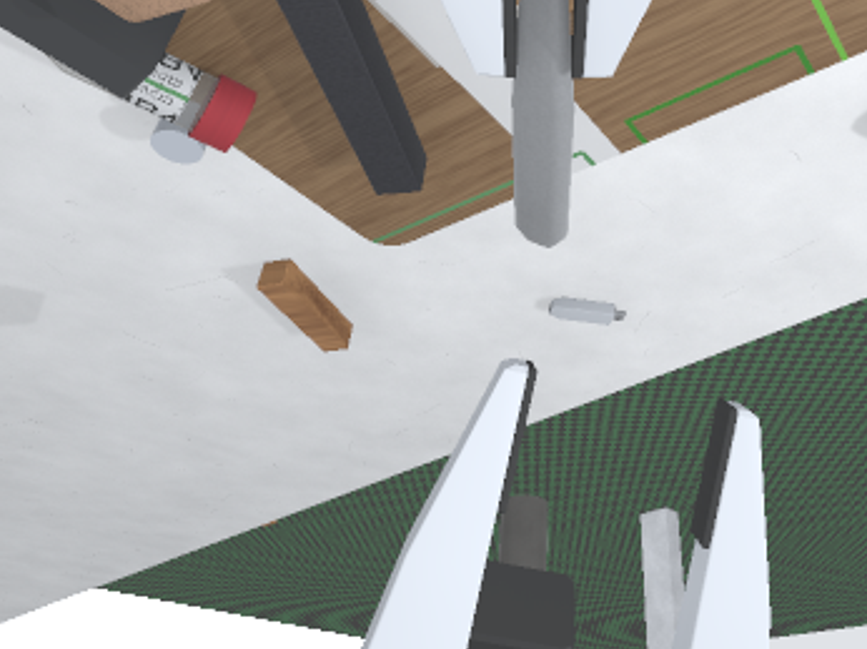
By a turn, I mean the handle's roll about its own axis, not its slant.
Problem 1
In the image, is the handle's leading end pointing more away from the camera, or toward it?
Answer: away

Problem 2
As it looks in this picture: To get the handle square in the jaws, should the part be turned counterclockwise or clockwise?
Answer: counterclockwise

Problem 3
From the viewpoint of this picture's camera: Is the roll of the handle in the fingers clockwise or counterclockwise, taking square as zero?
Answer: clockwise
